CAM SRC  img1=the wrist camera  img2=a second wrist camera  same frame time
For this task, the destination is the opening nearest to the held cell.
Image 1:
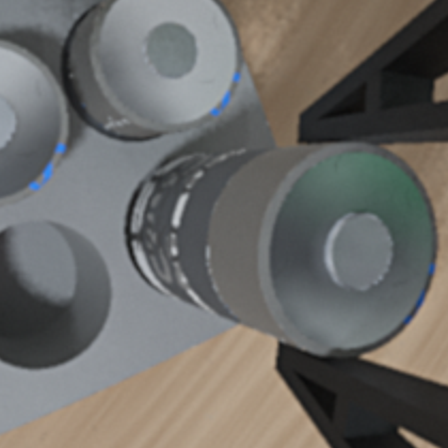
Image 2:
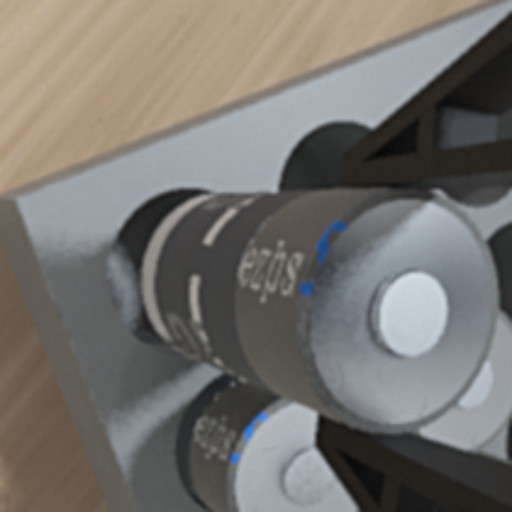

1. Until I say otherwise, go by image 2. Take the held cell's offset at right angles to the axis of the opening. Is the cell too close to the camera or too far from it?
Too far
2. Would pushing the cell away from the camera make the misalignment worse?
Yes
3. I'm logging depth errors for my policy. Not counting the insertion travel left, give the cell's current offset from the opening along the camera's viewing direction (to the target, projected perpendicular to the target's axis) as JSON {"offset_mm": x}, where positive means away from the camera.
{"offset_mm": 2.1}
